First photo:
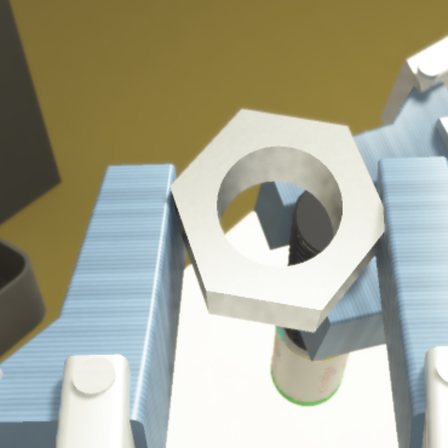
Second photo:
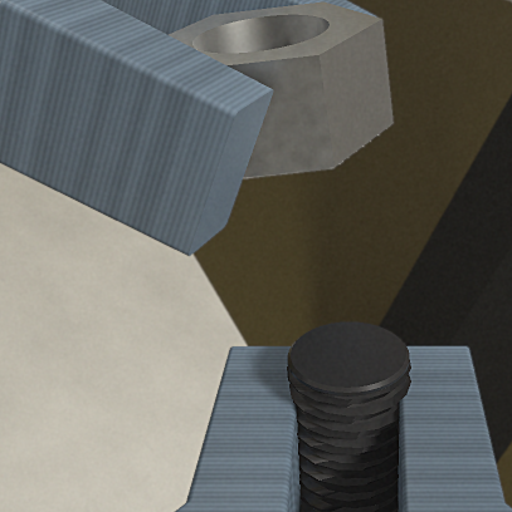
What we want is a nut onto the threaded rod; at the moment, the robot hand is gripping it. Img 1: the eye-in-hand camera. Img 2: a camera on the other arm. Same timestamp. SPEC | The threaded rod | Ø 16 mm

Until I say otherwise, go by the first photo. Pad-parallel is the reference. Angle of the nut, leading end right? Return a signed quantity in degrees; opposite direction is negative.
-4
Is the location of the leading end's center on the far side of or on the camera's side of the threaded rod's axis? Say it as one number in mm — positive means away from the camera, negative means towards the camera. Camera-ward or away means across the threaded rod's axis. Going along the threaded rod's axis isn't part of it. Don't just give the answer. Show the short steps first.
The first photo: leading end at [276, 235], threaded rod at [338, 216]
The second photo: leading end at [278, 138], threaded rod at [348, 353]
Let g be the gap along the axis, d the offset away from the first photo's camera, and s the offset to the right in the first photo
s ≈ -9.2 mm
In the first photo it looks -4.6 mm out along the axis: 0.43 g + 0.9 d + 0.06 s = -4.6
In the second photo it looks 27.4 mm out along the axis: 0.82 g - 0.29 d - 0.49 s = 27.4
Solving: g = 22.5 mm, d = -15.3 mm
=> -15.3
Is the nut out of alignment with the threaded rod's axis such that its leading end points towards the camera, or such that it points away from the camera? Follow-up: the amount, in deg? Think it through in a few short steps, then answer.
Leading end at [276, 235]
10 mm back along its center line: [278, 213]
If it were straight, that would be at [278, 205]
The difference has a component of 7.7 px towards the camera
At about 6.71 px/mm, that's 7.7 / 6.71 = 1.1 mm
Its tail end leans asin(1.1 / 10) = 6° that way, so its leading end points away from the camera
=> 6° away
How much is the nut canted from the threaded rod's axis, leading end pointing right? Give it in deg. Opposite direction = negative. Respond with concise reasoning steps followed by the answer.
Leading end at [276, 235]
10 mm back along its center line: [278, 213]
If it were straight, that would be at [278, 205]
The difference has a component of 1.6 px right
At about 7.36 px/mm, that's 1.6 / 7.36 = 0.2 mm
Its tail end leans asin(0.2 / 10) = 1° that way, so its leading end points left
=> -1
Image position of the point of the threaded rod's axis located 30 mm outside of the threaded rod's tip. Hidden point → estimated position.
[356, 129]
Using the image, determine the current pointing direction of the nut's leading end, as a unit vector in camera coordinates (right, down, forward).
[-0.04, 0.45, 0.89]
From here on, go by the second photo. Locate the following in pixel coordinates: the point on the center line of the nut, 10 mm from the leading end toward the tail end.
[265, 61]
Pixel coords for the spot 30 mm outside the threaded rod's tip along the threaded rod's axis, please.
[345, 128]
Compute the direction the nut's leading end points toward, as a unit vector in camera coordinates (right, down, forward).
[0.11, 0.88, 0.47]
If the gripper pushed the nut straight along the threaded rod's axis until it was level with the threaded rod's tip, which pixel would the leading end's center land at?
[285, 289]
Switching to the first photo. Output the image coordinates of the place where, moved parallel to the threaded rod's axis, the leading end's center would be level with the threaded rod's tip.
[271, 292]
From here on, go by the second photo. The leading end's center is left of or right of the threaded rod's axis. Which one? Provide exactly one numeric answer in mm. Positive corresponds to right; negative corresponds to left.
-8.0
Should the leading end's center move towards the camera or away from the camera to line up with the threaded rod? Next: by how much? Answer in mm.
16.0 mm towards
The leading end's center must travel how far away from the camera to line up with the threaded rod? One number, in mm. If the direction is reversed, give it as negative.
-16.0
